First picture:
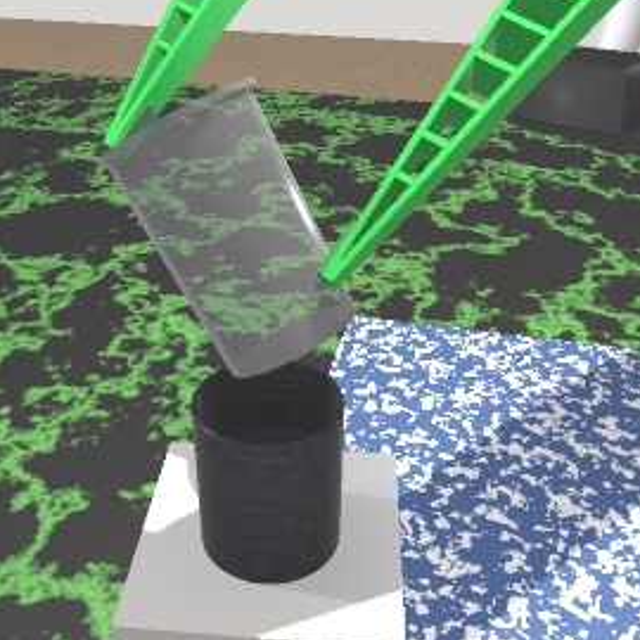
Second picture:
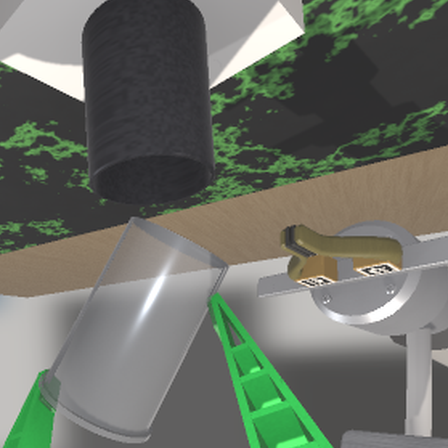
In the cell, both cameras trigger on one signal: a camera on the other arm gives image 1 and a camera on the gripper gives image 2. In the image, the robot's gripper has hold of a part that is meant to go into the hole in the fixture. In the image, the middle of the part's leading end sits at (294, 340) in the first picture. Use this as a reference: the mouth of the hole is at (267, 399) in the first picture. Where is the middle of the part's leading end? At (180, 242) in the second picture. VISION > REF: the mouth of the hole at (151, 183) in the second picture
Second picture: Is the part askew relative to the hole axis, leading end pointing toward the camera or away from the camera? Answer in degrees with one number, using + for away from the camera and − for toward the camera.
-8.4

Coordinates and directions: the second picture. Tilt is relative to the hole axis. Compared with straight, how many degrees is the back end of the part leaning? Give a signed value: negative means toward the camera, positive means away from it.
+8.4°

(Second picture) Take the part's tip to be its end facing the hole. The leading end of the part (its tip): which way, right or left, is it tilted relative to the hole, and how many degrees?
Right, 31.3°

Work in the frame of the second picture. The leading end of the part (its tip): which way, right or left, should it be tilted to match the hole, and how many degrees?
Left, 31.3°

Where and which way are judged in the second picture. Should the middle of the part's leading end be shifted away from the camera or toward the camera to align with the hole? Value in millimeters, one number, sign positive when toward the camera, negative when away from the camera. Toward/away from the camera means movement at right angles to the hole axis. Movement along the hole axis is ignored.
-2
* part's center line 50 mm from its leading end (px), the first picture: (197, 161)
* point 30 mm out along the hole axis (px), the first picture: (265, 301)
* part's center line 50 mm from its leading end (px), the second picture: (110, 378)
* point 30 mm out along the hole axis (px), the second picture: (157, 274)
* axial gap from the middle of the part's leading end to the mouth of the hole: 21 mm
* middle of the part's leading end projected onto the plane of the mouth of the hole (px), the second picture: (175, 178)
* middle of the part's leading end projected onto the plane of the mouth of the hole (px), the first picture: (294, 408)

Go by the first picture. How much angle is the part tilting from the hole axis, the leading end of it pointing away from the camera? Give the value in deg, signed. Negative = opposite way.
-18.1

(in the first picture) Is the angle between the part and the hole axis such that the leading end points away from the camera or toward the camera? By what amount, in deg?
toward, 18.1 degrees

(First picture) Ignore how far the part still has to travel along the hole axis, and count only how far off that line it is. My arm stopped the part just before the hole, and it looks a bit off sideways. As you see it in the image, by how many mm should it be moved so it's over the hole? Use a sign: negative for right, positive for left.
+7 mm

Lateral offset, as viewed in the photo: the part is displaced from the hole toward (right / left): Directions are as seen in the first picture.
Right
